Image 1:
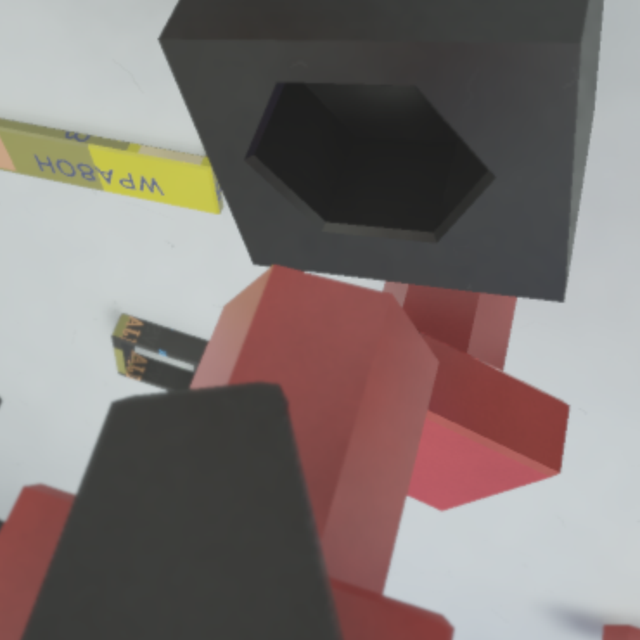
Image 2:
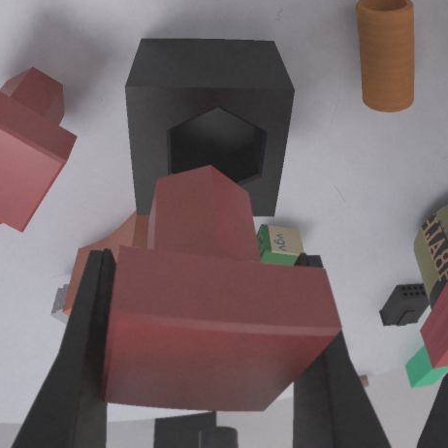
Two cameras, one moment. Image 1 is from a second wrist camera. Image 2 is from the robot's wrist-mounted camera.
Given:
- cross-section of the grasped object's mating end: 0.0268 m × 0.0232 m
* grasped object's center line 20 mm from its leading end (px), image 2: x=200, y=266
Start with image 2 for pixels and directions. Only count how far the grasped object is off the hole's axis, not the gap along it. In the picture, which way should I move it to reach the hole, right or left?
right
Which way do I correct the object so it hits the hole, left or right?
right
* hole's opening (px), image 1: x=362, y=168
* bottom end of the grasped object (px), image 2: x=197, y=205
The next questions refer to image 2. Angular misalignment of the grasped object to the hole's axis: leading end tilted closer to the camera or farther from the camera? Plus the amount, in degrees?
0°
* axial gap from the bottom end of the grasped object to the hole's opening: 21.7 mm
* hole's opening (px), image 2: x=216, y=154
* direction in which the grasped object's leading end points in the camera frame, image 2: [-0.03, -0.60, 0.80]
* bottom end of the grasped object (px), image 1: x=328, y=333
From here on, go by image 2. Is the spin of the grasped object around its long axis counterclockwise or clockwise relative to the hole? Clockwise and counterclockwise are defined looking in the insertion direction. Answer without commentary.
clockwise
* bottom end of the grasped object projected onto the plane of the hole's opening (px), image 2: x=198, y=155
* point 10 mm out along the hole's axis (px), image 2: x=217, y=175
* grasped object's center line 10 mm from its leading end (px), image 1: x=304, y=405
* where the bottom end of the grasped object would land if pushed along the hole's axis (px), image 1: x=371, y=195
